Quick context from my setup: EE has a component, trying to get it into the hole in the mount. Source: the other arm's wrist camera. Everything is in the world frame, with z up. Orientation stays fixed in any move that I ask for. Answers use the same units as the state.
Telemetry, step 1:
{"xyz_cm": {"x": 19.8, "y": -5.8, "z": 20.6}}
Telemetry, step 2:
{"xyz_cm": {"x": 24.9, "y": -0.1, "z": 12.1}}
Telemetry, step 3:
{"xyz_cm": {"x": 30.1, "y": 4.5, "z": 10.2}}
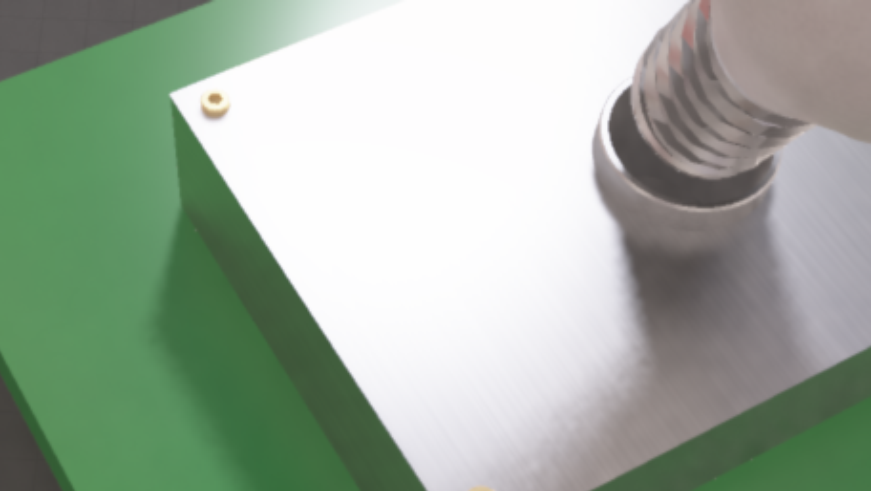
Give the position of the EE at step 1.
{"x": 19.8, "y": -5.8, "z": 20.6}
